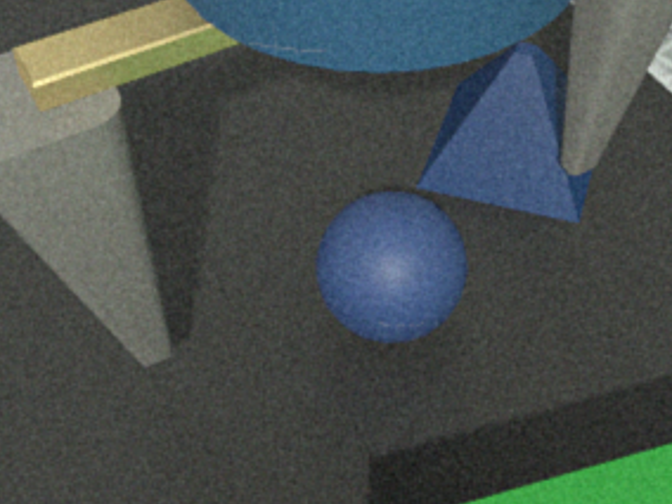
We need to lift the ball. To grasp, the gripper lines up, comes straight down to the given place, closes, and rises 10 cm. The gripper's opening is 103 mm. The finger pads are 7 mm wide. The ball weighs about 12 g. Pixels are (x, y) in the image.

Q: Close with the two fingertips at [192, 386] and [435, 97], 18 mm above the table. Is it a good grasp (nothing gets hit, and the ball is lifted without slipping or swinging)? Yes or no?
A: No
